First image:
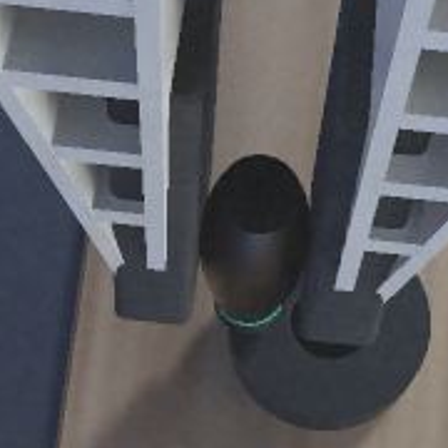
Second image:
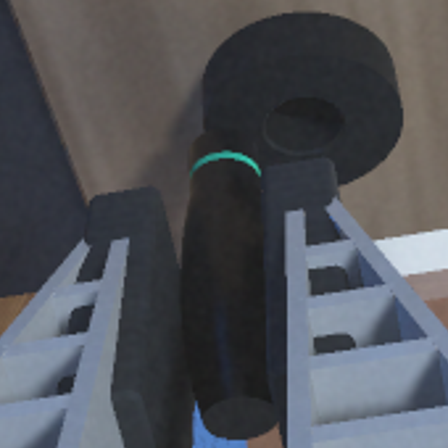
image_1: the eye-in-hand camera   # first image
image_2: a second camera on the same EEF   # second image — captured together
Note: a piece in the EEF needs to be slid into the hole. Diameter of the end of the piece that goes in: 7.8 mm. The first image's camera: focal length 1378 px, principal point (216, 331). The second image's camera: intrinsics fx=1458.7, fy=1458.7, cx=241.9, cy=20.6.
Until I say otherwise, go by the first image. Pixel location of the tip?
(247, 300)
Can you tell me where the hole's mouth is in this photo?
(329, 320)
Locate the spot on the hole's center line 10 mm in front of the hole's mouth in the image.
(338, 296)
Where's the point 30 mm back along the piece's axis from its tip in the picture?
(257, 212)
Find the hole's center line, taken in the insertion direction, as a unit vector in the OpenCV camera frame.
[-0.01, 0.24, 0.97]
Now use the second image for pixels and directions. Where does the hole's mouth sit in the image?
(303, 127)
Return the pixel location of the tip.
(222, 150)
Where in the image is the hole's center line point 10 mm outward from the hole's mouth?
(312, 192)
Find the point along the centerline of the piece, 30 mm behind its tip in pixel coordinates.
(237, 374)
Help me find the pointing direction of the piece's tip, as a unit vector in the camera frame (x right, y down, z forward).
[-0.06, -0.67, 0.74]
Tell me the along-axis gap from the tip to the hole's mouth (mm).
2.2 mm
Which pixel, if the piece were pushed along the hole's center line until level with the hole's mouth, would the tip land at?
(221, 136)
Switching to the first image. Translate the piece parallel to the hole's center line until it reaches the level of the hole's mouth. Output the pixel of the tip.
(247, 305)
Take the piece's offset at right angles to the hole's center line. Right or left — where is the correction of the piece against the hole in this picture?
Right
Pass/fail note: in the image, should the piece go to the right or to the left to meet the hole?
To the right
